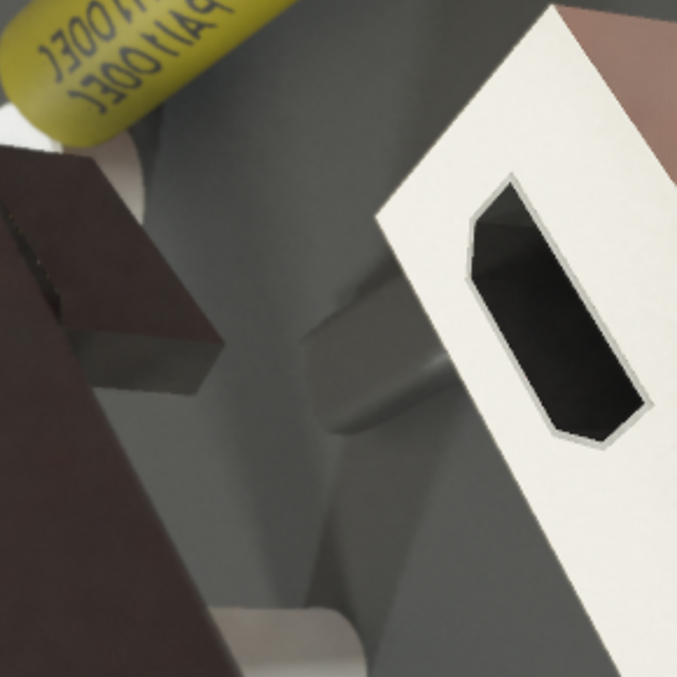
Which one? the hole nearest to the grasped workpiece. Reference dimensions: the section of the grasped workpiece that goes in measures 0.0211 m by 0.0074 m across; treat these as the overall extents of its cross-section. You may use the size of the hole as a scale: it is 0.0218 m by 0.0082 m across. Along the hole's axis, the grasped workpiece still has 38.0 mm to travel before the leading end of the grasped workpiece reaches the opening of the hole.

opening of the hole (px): [543, 319]
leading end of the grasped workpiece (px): [135, 287]
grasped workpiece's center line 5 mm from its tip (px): [75, 280]
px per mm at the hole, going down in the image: 12.8
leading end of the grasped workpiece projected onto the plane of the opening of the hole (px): [548, 311]
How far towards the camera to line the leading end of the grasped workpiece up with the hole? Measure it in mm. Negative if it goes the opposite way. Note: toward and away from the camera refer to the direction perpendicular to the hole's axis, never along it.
-0.5
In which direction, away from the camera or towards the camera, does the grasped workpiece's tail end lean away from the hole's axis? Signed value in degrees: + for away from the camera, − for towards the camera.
-3
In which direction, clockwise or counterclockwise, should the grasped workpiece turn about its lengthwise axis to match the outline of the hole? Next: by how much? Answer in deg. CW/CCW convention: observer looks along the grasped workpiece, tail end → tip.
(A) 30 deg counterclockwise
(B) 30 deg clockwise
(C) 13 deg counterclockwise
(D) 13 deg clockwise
D
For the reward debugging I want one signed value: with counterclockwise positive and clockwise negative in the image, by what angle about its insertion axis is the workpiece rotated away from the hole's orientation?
13°
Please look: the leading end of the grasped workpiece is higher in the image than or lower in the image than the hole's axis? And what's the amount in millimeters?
higher, 0.7 mm
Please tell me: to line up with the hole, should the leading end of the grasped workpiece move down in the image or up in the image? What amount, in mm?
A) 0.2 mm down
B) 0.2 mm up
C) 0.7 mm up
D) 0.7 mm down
D
